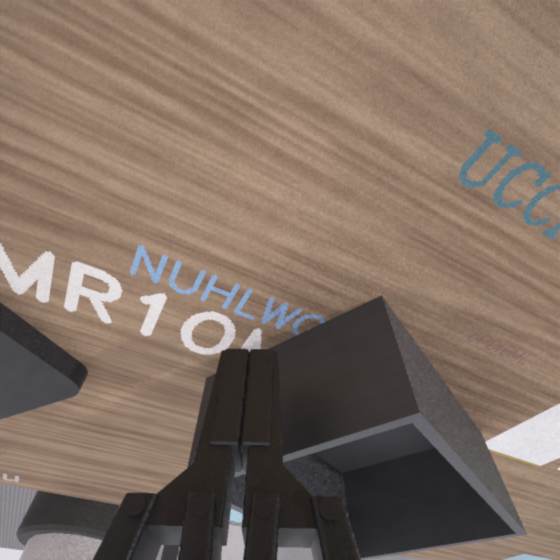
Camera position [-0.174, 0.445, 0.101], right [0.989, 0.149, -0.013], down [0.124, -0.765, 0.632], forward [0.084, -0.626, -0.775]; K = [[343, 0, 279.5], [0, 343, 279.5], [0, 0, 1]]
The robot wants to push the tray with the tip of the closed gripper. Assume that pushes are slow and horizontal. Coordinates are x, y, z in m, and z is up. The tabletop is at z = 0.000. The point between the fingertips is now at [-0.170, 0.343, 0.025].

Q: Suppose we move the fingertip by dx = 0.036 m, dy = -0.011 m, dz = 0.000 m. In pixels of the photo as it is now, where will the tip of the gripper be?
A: [341, 391]

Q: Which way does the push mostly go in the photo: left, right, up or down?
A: right

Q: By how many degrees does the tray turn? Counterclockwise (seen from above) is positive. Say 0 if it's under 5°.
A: -12

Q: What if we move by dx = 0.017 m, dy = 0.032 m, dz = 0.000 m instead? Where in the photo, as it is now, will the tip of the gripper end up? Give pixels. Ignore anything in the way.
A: [317, 306]
